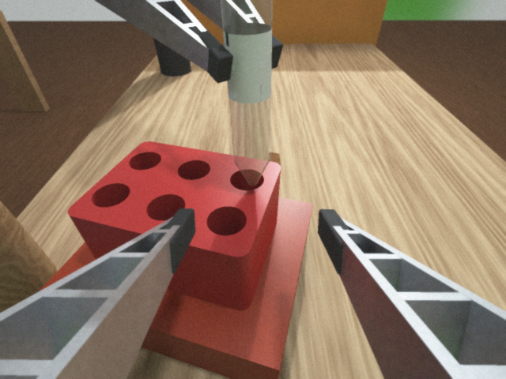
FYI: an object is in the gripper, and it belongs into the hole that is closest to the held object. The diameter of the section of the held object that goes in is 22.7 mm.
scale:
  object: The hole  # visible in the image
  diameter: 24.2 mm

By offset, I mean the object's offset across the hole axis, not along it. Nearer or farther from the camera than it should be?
nearer
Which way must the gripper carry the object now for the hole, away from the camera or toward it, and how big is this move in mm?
Away from the camera, 8.3 mm.
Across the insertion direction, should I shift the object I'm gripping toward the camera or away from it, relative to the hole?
I should shift it away from the camera.
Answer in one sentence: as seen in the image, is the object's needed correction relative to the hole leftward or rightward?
Its needed correction is leftward.
